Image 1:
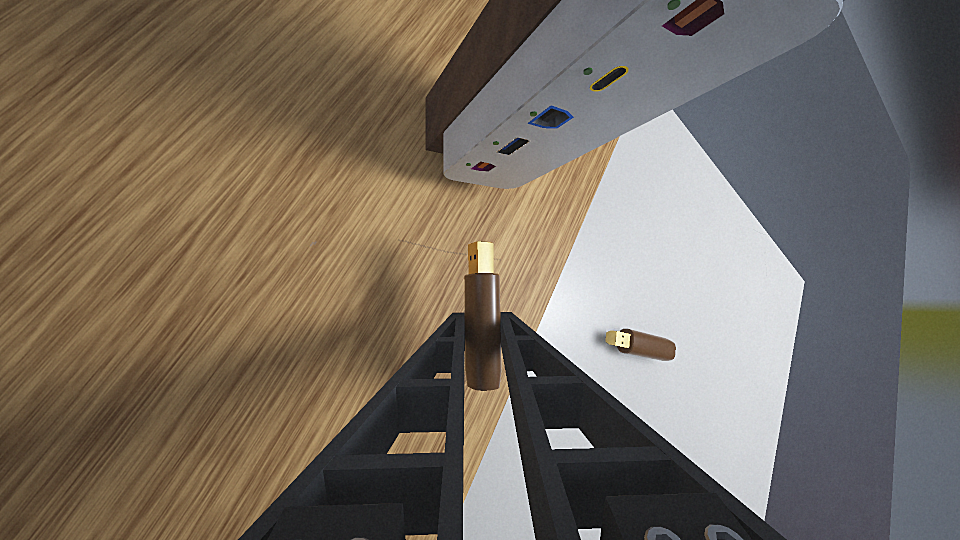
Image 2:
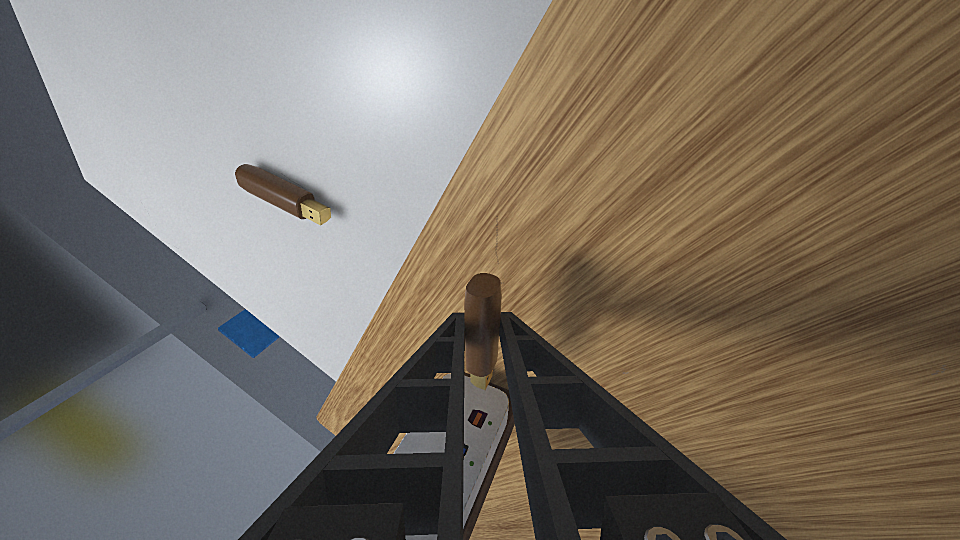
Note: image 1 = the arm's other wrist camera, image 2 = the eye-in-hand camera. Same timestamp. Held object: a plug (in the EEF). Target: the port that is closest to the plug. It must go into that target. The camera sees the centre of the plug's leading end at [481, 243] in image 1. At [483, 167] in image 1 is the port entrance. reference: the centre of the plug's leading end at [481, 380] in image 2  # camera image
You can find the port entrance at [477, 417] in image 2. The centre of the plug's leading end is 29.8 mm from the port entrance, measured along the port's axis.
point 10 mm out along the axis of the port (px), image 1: [484, 192]
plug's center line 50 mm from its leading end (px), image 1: [483, 377]
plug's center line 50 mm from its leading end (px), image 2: [483, 292]
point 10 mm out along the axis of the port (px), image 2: [477, 406]
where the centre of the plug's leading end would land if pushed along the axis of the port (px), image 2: [480, 417]
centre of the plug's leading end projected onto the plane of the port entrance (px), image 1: [480, 167]

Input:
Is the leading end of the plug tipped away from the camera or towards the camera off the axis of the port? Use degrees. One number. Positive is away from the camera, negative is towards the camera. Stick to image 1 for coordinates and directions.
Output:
0
